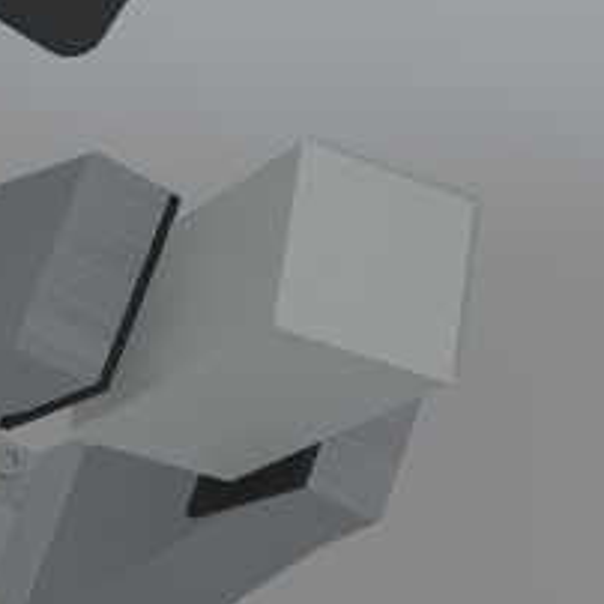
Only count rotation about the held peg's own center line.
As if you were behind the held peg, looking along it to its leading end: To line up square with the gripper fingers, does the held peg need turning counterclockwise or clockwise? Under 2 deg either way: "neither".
counterclockwise
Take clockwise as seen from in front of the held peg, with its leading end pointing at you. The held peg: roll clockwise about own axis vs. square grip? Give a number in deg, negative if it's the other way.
-10
